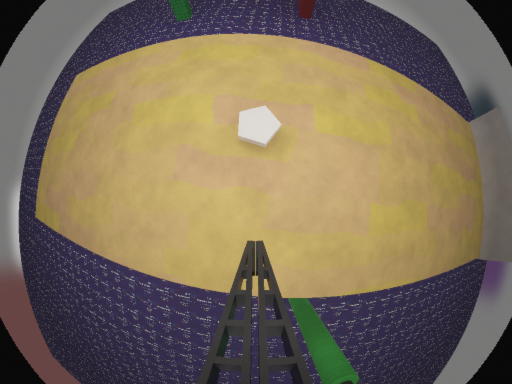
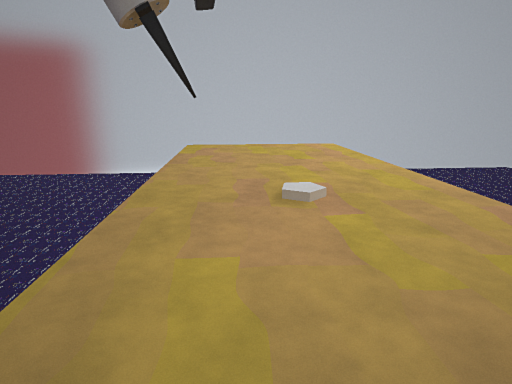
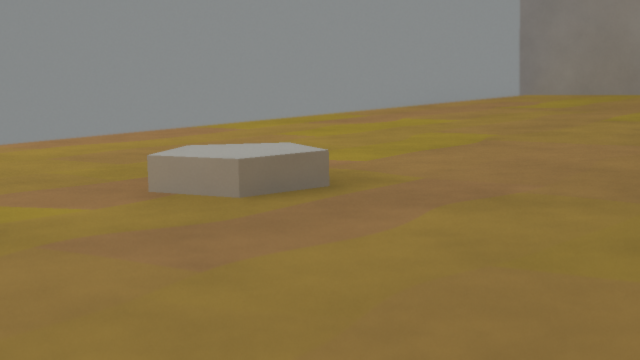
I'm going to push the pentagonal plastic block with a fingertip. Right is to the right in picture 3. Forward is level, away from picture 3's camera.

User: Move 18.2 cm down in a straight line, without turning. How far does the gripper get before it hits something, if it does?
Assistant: About 15.8 cm
